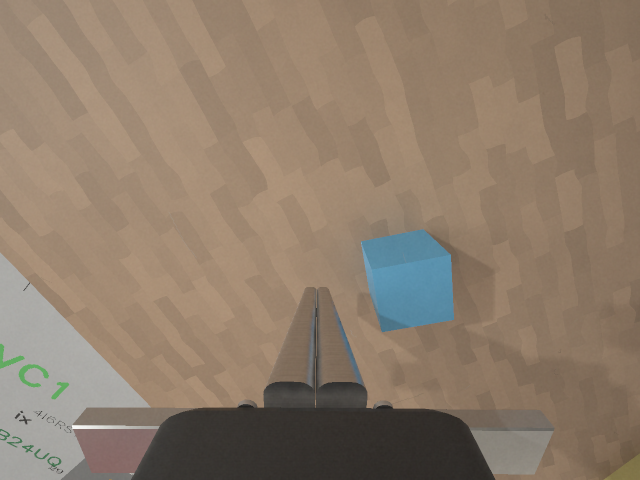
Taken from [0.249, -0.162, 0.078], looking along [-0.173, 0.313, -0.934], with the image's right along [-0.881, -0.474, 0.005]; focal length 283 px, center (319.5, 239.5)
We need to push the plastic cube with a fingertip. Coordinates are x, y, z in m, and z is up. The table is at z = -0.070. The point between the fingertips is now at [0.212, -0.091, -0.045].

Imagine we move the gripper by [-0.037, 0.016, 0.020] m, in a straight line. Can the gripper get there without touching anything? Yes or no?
Yes

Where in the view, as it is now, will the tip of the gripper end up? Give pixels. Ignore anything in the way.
[368, 379]

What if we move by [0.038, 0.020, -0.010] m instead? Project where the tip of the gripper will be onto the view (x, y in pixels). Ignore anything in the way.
[237, 289]

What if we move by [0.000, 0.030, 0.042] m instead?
[280, 413]

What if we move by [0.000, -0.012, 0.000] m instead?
[328, 281]
